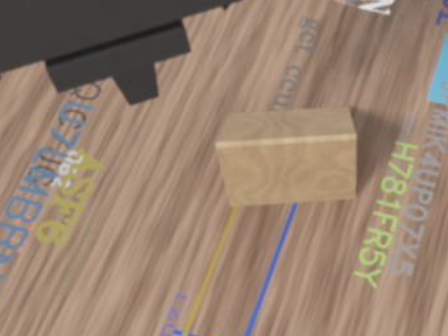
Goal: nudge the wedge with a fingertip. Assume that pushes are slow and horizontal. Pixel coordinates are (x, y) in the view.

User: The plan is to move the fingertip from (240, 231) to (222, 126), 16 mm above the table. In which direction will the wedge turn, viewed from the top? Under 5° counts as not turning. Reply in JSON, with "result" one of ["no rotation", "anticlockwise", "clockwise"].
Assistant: {"result": "clockwise"}
